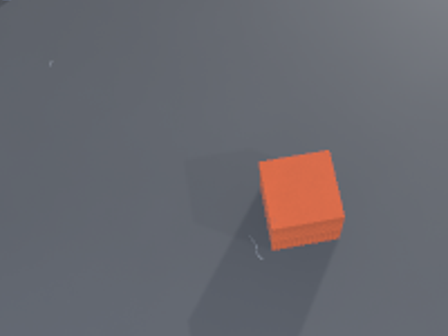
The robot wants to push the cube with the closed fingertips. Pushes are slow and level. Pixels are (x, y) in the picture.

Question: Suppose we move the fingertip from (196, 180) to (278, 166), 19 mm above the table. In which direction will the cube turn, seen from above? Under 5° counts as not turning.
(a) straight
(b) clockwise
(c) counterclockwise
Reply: b
